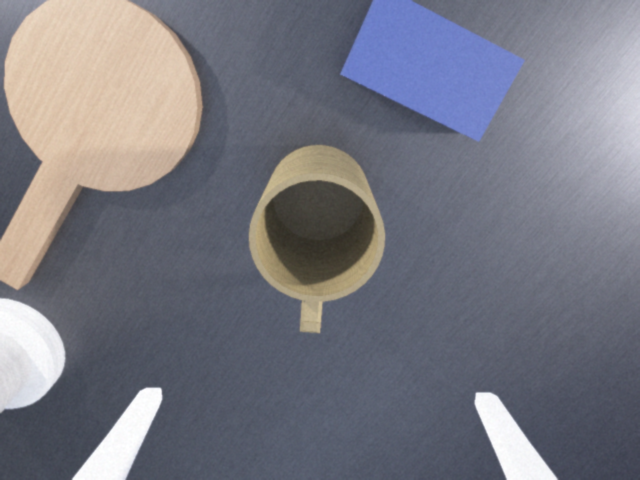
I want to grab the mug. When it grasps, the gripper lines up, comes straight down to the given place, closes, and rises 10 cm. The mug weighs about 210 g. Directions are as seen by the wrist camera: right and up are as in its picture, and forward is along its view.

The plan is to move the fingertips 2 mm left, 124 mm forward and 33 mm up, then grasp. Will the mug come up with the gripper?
No.

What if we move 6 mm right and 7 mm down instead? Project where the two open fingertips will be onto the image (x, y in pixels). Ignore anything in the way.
(183, 420) and (497, 425)

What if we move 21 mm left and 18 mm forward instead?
(111, 375) and (387, 378)

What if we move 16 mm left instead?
(102, 393) and (417, 397)
